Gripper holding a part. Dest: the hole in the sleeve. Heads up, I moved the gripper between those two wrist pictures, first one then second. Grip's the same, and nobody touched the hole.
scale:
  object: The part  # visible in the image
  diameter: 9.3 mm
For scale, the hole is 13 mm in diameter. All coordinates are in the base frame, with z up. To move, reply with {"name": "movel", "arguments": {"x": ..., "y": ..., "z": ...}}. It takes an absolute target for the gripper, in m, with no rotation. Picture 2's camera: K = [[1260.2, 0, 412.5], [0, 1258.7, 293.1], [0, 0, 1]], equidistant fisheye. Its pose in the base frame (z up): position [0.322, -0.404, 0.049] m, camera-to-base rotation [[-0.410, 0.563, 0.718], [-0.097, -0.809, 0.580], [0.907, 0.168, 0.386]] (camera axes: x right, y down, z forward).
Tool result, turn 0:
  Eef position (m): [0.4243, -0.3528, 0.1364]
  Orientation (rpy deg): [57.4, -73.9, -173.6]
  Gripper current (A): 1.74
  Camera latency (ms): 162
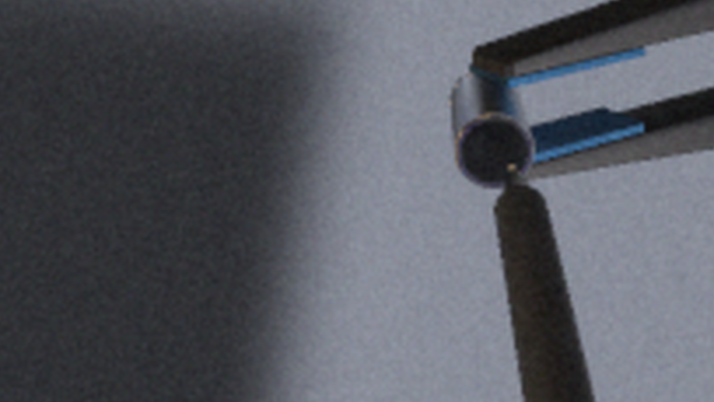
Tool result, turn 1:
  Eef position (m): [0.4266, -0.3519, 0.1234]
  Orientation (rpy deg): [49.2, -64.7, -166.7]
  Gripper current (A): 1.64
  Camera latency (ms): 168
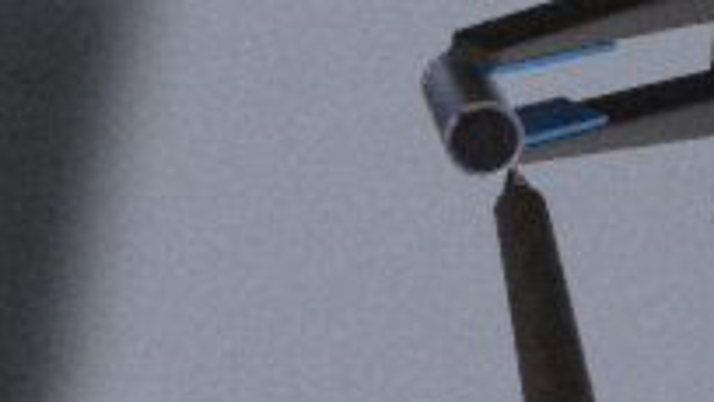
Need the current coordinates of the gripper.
[0.4266, -0.3519, 0.1234]
